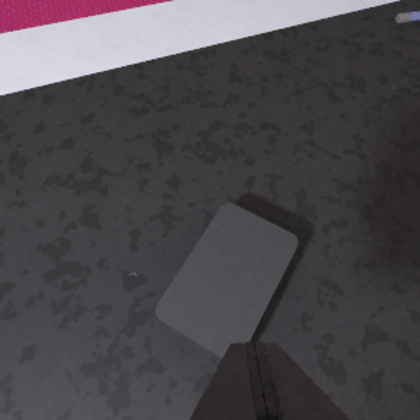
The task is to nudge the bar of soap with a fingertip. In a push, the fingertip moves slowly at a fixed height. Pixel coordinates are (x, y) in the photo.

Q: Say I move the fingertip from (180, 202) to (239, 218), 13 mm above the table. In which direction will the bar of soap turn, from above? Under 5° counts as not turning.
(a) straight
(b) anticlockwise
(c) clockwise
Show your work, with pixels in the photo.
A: In the photo, it goes mostly right.
The center of mass is at (229, 281).
The push's line passes above the center of mass.
Pushing right, above the center of mass, turns it clockwise.
Answer: c
